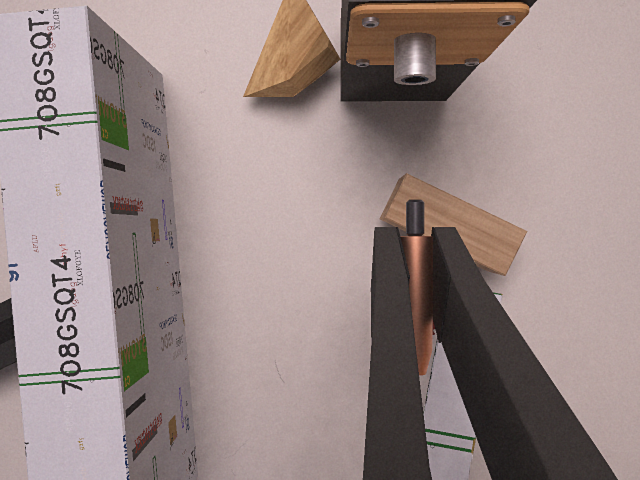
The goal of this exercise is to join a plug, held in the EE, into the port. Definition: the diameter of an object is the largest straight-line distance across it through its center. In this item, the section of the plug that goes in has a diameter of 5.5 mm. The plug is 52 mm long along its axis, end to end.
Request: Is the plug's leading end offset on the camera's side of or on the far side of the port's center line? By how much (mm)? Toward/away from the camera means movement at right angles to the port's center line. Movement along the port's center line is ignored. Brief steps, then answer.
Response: Tip at (415, 199), port at (414, 79)
Gap along the axis ≈ 36.2 mm
Pushed straight in, it lands at (415, 79)
Its miss has a component of 0.3 px towards the camera
Scale that way ≈ 0.86 px/mm
Offset = 0.3 / 0.86 = 0.3 mm
Final answer: 0.3 mm to the camera's side
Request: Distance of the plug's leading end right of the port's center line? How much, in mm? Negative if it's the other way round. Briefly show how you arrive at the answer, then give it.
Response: Tip at (415, 199), port at (414, 79)
Gap along the axis ≈ 36.2 mm
Pushed straight in, it lands at (415, 79)
Its miss has a component of 0.5 px right
Scale that way ≈ 3.37 px/mm
Offset = 0.5 / 3.37 = 0.1 mm
Final answer: 0.1
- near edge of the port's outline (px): (414, 76)
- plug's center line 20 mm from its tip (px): (415, 266)
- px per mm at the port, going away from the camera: 0.9
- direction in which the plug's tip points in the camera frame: [0.00, -1.00, -0.01]
